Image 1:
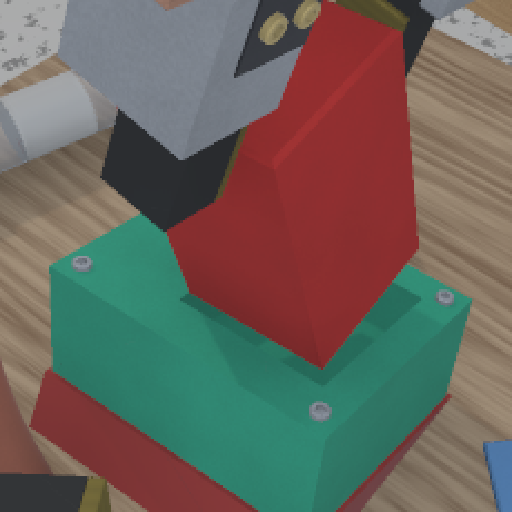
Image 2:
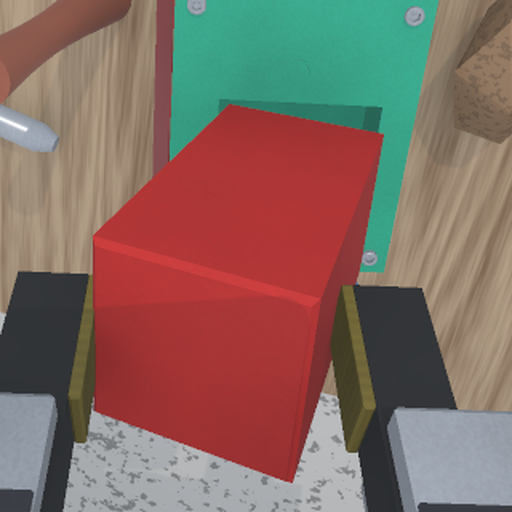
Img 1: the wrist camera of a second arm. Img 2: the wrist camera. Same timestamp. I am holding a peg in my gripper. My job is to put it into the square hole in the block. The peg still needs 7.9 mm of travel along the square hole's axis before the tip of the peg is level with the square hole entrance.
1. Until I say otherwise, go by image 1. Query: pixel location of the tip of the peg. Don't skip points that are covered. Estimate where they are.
(305, 273)

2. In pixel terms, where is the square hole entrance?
(304, 298)

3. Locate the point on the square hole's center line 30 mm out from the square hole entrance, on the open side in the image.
(319, 201)

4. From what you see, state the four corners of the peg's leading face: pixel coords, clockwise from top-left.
(291, 190), (412, 252), (321, 366), (197, 293)

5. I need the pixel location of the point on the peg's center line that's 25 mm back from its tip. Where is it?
(291, 211)

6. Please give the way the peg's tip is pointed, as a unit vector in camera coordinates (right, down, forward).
[0.07, 0.58, 0.81]

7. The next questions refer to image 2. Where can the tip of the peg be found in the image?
(296, 186)

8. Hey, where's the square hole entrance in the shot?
(292, 175)

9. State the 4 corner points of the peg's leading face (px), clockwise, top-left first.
(234, 107), (379, 135), (356, 264), (224, 230)

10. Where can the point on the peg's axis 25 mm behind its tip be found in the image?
(270, 231)

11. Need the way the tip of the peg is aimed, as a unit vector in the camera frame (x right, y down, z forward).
[0.36, -0.35, 0.86]

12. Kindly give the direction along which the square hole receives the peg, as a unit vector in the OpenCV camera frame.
[0.00, -0.42, 0.91]

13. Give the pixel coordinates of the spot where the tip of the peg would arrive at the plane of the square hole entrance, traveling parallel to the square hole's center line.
(292, 172)

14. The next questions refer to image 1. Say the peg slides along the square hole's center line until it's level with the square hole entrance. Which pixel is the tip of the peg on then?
(301, 297)

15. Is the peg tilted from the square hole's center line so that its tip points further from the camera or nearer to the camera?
Further

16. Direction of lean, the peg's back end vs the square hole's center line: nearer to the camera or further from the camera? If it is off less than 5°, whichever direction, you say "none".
Nearer

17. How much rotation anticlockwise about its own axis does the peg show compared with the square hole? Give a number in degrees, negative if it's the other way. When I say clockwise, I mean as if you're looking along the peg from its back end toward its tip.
0

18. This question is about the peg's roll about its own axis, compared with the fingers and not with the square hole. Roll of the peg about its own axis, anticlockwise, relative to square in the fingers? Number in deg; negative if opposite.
0

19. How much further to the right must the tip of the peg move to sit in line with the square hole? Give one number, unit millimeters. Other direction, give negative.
+0.7

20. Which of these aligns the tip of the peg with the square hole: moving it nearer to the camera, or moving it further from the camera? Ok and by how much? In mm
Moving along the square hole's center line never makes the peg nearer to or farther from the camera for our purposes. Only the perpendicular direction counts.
0.5 mm nearer

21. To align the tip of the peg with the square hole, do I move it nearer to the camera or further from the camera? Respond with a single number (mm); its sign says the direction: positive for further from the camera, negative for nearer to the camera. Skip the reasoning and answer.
-0.5

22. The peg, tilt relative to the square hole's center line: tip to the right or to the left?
Right

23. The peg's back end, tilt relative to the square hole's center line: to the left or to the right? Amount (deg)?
12° left
